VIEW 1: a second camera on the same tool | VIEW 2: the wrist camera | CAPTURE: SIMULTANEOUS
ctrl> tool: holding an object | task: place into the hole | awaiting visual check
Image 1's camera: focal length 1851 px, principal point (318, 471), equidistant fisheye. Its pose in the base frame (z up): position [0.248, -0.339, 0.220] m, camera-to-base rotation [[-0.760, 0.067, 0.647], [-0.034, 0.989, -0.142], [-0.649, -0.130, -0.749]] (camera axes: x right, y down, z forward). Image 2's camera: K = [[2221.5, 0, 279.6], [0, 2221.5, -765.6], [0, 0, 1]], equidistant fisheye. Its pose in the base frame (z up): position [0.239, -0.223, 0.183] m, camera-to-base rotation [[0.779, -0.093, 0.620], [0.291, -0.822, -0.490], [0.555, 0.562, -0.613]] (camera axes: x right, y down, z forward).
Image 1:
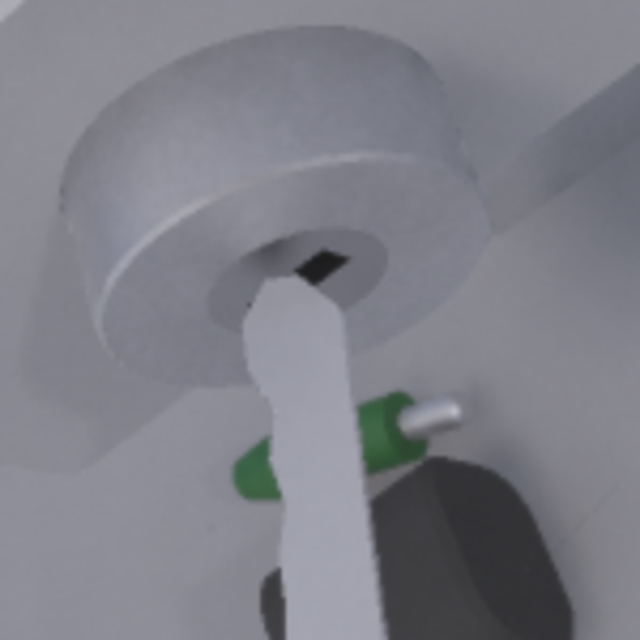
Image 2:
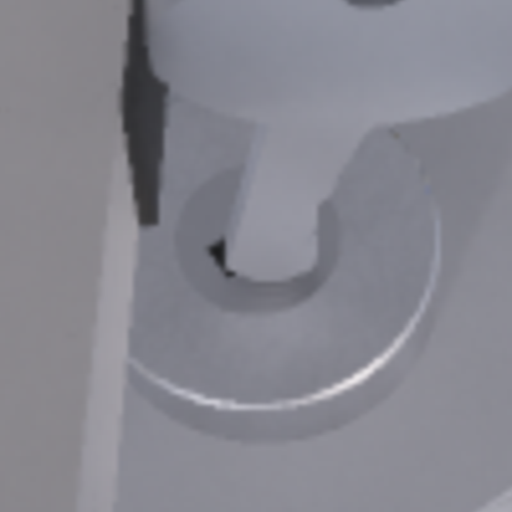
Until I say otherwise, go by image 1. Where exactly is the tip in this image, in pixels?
(284, 286)
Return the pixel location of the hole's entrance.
(298, 282)
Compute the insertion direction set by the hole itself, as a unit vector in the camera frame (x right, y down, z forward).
[-0.28, -0.87, 0.40]
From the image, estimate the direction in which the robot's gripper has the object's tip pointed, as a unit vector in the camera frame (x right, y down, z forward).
[-0.11, -0.92, 0.37]
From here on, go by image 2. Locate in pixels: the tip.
(268, 264)
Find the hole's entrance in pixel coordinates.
(257, 238)
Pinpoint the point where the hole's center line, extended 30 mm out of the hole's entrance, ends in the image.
(228, 96)
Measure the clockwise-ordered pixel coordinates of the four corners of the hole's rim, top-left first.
(205, 248), (287, 197), (309, 228), (228, 279)
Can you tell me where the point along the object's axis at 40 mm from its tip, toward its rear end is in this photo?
(340, 57)
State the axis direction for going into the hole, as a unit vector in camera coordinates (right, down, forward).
[0.06, 0.71, 0.70]
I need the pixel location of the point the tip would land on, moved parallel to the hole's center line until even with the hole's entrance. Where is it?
(269, 270)
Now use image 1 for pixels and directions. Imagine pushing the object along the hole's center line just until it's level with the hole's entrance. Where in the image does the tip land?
(278, 268)
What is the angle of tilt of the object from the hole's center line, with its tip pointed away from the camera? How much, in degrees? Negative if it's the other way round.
-1
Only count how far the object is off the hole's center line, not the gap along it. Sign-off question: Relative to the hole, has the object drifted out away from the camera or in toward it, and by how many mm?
In toward the camera, 2.8 mm
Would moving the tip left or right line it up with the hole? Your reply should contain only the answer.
Right
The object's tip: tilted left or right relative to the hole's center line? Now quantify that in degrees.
Right, 10°
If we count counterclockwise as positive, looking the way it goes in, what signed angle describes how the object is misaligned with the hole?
-32°
